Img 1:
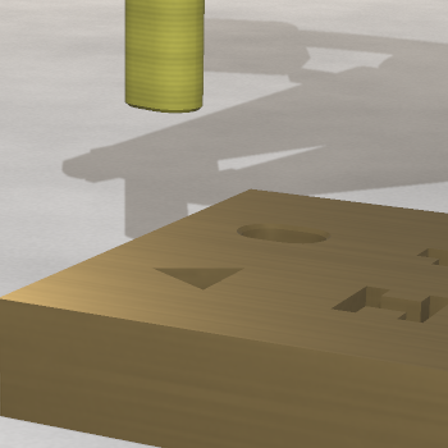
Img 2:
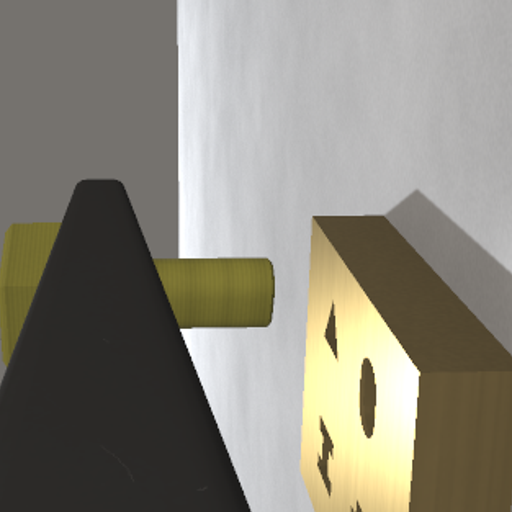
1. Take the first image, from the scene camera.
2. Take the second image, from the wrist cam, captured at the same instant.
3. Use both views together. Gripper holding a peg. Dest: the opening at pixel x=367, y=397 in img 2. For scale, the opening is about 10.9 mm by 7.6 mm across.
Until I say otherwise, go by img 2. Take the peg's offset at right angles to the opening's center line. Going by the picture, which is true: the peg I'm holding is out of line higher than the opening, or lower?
higher
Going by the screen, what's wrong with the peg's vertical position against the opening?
It's high
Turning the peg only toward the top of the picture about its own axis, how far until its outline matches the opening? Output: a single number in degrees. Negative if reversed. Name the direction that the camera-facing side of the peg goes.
16
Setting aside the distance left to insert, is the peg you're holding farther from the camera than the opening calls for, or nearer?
Nearer
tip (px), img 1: (163, 106)
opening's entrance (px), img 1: (283, 233)
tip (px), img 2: (270, 292)
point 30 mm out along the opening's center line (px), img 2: (162, 401)
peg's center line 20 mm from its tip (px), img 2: (131, 294)
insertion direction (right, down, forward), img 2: [1.00, -0.01, 0.05]
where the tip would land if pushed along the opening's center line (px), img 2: (369, 291)
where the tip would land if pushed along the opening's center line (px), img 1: (162, 221)
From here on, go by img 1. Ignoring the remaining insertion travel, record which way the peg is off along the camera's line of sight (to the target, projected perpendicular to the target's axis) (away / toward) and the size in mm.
Away, 4.9 mm
